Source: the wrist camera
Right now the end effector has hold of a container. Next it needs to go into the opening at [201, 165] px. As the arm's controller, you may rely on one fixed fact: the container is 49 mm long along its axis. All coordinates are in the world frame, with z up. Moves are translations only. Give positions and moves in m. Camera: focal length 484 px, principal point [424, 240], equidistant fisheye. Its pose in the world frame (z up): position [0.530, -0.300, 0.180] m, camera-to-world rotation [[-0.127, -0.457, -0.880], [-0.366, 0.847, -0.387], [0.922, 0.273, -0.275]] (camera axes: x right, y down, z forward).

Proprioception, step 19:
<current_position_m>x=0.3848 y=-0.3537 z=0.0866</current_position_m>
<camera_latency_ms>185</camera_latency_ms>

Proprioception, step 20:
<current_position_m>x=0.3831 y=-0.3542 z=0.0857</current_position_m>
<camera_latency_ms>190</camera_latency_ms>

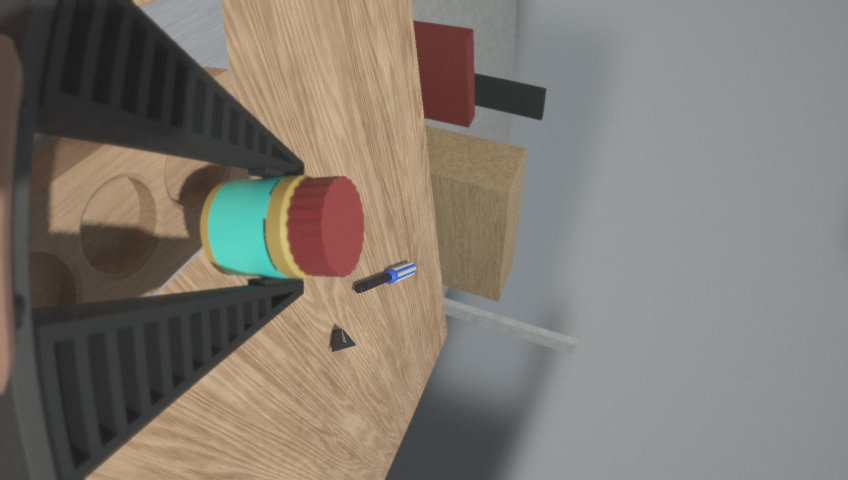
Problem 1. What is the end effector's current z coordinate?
0.0857
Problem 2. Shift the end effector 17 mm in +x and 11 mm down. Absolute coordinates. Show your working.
Now at x=0.3831 y=-0.3542 z=0.0857
Move by x=0.0170 y=0.0000 z=-0.0110
x: 0.3831 + 0.0170 = 0.4001
y: -0.3542 + 0.0000 = -0.3542
z: 0.0857 - 0.0110 = 0.0747
Final answer: x=0.4001 y=-0.3542 z=0.0747
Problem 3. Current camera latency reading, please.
190 ms
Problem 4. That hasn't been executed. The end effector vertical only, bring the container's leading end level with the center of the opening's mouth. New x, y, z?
x=0.3831 y=-0.3542 z=0.0599
